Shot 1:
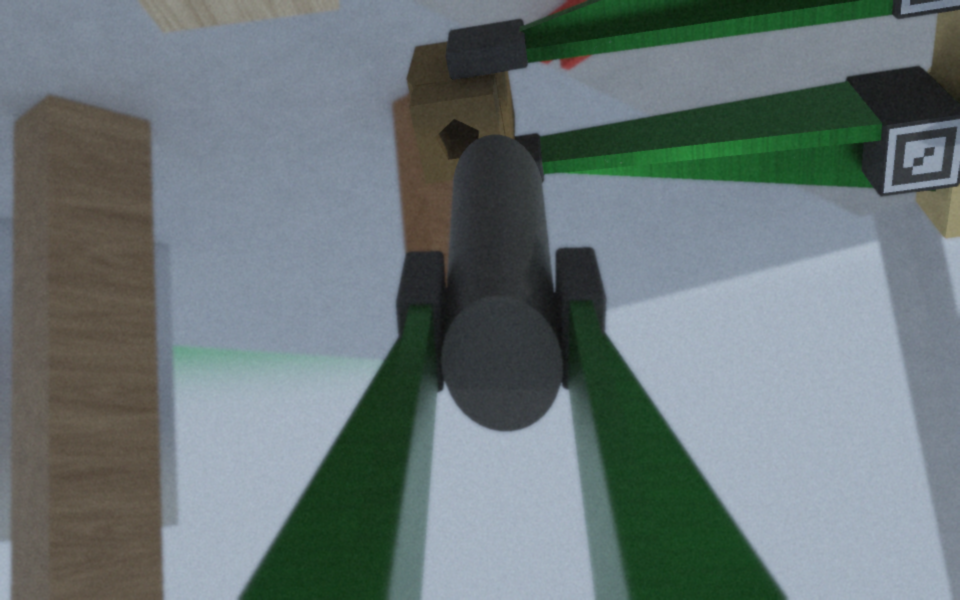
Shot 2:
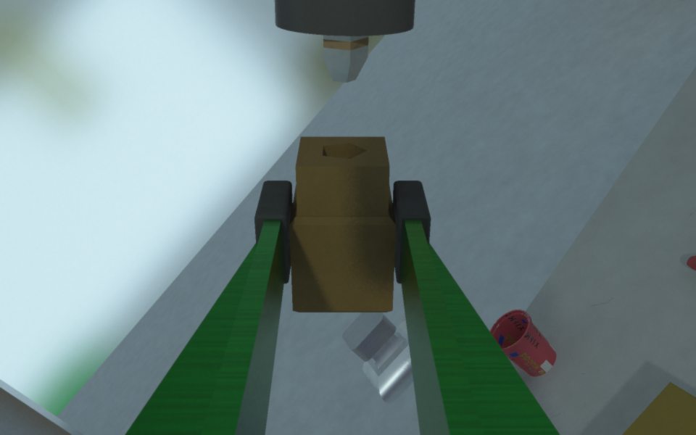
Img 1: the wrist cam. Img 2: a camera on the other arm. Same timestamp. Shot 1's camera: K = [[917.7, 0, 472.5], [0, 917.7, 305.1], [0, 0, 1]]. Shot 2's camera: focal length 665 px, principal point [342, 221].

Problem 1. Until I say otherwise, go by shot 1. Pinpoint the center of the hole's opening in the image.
[458, 140]
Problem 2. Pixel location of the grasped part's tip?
[497, 171]
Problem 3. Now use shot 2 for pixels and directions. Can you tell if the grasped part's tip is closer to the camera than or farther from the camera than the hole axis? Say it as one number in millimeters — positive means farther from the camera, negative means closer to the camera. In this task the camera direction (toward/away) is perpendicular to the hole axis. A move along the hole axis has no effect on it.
-8.8
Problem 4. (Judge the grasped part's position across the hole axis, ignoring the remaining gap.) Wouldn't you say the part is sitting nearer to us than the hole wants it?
Yes
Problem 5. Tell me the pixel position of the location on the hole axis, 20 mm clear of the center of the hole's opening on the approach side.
[342, 51]
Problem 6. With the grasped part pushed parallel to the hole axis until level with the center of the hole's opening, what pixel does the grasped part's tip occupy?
[343, 166]
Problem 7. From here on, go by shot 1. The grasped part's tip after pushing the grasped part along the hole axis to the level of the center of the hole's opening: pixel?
[499, 134]
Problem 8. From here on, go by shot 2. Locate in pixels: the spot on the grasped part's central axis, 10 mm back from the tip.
[344, 22]
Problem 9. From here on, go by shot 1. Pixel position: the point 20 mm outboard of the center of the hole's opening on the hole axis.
[452, 185]
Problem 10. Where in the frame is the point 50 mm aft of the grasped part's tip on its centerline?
[501, 321]
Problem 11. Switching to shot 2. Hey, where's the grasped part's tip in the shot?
[343, 79]
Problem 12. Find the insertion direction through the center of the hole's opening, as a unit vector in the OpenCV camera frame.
[0.00, 0.90, 0.44]
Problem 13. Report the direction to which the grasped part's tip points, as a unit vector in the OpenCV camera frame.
[-0.01, 0.88, 0.47]
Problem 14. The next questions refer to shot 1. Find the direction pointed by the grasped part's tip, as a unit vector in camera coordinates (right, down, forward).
[0.01, -0.57, 0.82]
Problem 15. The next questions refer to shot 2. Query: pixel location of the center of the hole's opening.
[342, 150]
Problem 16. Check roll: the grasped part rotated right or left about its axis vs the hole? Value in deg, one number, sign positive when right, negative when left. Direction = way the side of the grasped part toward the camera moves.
-3
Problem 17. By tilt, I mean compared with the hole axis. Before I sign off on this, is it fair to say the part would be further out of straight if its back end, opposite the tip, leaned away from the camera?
No
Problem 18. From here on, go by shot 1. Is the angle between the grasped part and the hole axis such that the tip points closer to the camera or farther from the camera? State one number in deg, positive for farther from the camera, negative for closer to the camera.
1
